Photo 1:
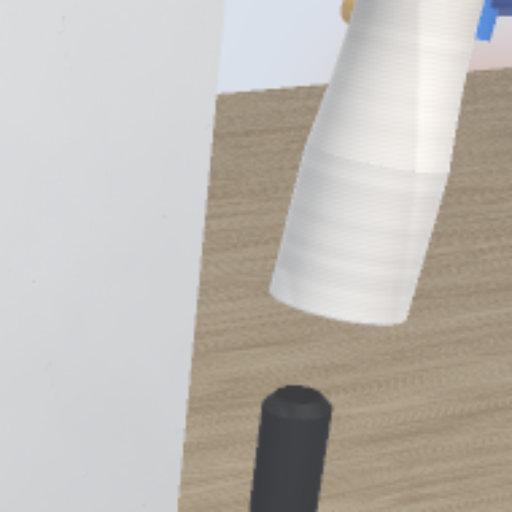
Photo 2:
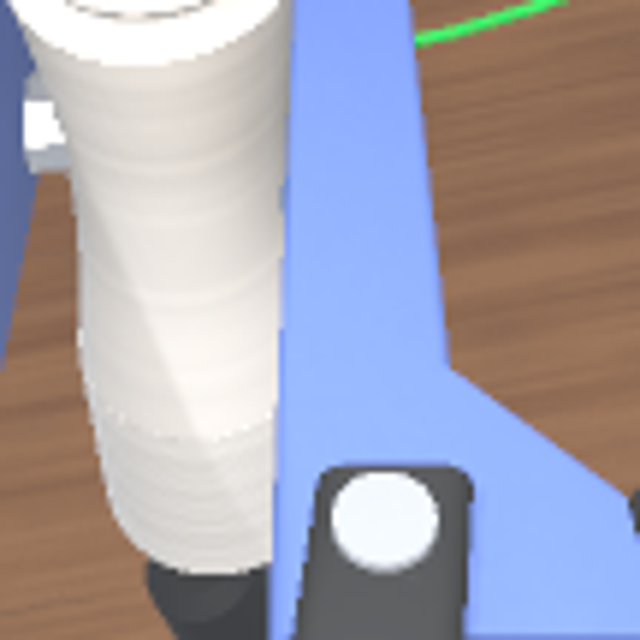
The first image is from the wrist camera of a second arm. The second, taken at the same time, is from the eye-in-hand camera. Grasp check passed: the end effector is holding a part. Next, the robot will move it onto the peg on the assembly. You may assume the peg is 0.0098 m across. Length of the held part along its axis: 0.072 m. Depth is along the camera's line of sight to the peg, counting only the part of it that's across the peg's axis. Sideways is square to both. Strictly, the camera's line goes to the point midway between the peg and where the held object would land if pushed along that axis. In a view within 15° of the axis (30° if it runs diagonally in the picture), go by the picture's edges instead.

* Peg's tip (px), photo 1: [298, 394]
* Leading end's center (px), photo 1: [336, 305]
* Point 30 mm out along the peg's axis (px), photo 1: [329, 171]
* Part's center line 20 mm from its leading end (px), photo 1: [378, 152]
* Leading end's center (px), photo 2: [221, 463]
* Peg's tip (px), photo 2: [195, 556]
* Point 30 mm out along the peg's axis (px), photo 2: [95, 378]
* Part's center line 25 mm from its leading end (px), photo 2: [197, 280]
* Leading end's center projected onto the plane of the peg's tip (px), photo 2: [253, 527]
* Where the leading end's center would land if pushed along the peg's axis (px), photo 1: [325, 385]
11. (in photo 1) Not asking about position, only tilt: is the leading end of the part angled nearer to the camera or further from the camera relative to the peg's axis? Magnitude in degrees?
8° nearer
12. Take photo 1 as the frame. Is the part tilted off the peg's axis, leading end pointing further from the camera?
No
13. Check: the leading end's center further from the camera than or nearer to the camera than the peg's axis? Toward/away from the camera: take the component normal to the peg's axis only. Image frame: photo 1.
Further
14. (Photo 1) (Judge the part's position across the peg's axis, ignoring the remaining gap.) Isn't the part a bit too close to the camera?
No
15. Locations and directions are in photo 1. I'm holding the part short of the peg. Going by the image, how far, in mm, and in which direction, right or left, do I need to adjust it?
3 mm, left
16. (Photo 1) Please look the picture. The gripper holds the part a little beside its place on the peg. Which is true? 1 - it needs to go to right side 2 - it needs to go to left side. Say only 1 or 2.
2
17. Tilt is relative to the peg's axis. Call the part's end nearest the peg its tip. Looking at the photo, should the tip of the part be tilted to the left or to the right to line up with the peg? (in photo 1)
To the right.
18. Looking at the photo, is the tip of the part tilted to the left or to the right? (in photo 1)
To the left.
